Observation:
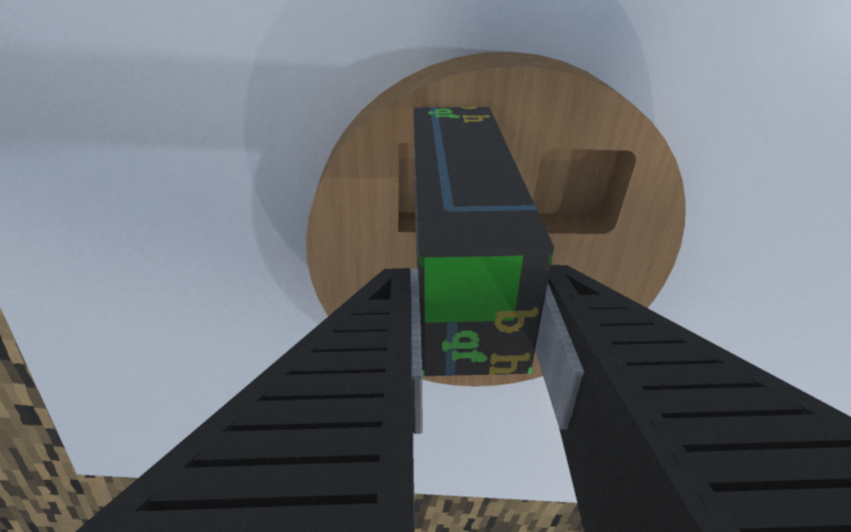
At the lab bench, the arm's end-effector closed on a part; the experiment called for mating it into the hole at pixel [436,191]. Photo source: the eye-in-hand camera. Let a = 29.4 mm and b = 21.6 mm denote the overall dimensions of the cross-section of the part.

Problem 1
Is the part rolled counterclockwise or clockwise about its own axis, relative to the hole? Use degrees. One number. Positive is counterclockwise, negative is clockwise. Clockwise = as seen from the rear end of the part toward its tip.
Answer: 2.4
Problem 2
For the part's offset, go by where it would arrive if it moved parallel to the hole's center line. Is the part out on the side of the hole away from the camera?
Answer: No
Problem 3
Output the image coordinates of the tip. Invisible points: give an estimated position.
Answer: (449, 155)
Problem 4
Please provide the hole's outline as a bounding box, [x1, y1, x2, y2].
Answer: [397, 142, 479, 233]
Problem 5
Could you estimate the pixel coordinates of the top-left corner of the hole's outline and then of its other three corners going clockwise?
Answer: (398, 142), (479, 144), (469, 233), (397, 232)
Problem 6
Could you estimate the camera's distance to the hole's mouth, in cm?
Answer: 16.9 cm
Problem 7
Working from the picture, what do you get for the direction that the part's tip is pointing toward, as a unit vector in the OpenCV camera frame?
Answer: [-0.03, -0.58, 0.81]
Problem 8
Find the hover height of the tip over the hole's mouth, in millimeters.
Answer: 14.3 mm
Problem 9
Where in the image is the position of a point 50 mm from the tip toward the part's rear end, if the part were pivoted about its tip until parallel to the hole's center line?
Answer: (467, 244)
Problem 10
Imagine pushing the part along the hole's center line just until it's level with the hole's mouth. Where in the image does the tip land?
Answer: (446, 138)
